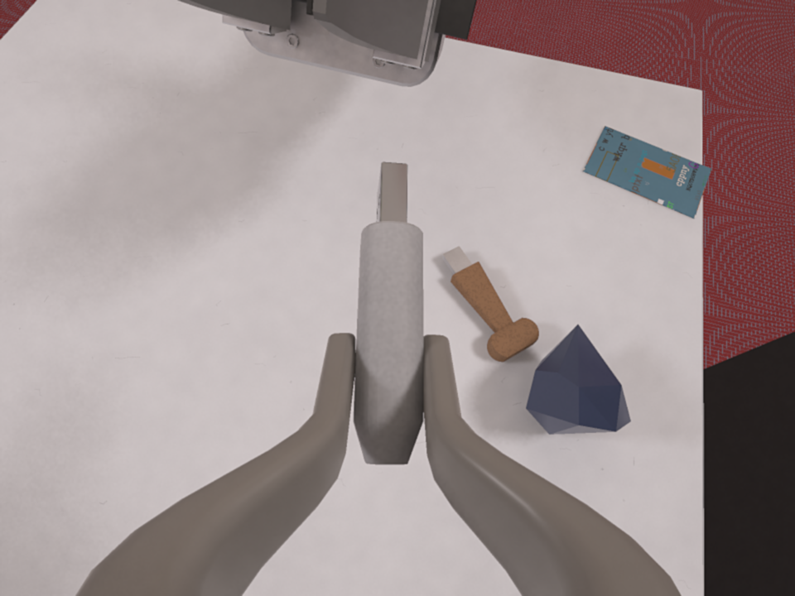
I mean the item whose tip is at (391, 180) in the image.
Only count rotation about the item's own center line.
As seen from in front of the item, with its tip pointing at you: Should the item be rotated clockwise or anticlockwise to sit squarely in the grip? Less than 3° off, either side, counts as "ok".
Clockwise
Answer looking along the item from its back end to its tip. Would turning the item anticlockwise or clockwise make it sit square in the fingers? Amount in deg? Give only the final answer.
Anticlockwise, 5°
